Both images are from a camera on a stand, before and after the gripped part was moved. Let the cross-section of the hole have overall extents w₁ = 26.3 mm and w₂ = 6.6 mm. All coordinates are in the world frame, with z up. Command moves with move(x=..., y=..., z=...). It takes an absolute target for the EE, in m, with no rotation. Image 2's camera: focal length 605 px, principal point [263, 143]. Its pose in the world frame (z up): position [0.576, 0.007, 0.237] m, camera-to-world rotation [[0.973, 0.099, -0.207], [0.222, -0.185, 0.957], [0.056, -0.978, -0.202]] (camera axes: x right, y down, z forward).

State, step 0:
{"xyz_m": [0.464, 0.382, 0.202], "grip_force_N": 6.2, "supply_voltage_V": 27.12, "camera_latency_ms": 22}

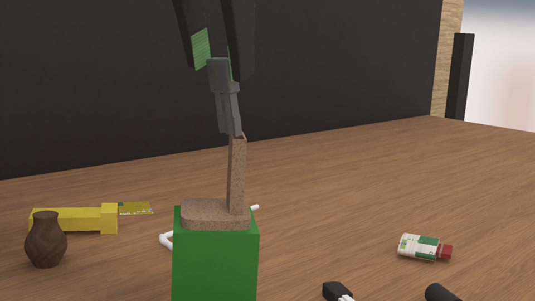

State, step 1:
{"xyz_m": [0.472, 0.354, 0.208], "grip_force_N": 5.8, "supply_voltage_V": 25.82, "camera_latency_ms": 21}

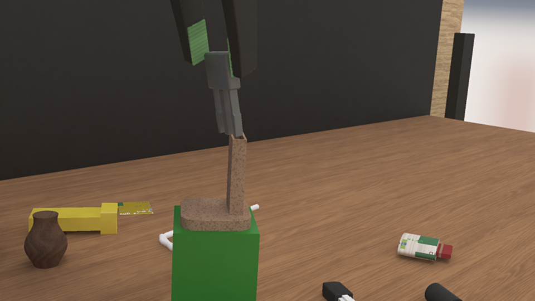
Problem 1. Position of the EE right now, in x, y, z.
[0.472, 0.354, 0.208]
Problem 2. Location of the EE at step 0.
[0.464, 0.382, 0.202]
